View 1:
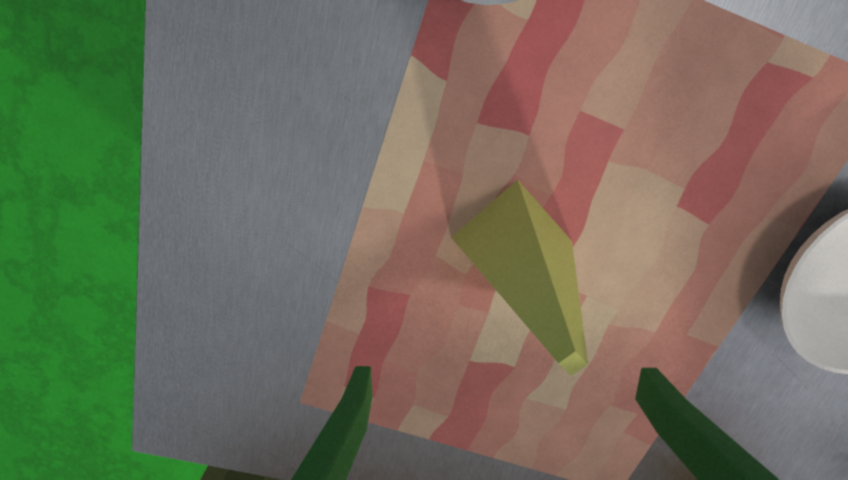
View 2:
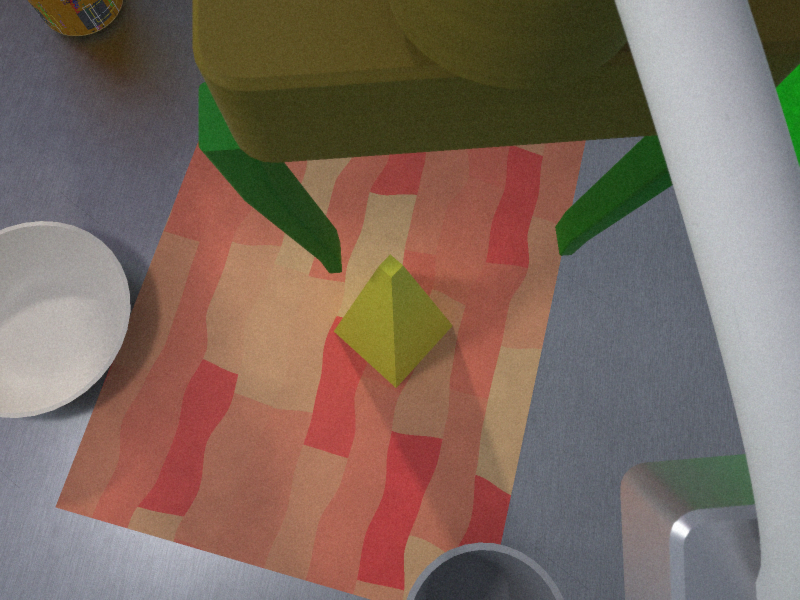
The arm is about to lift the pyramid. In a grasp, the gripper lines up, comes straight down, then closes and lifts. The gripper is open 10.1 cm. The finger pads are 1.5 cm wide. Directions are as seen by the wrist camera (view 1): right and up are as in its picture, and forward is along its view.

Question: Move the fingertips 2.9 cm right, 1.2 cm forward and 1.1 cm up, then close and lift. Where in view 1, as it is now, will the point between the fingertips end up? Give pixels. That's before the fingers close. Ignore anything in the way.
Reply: [570, 346]

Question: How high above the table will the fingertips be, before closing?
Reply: 13.2 cm

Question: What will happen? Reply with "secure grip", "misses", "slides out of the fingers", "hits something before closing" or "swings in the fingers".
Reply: secure grip

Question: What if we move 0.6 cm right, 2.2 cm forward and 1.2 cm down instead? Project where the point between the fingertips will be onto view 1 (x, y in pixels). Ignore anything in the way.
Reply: [510, 395]

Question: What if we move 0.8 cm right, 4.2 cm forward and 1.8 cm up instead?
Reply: [504, 316]

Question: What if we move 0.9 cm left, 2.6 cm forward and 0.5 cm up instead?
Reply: [474, 352]

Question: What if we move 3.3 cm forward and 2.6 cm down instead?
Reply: [491, 417]
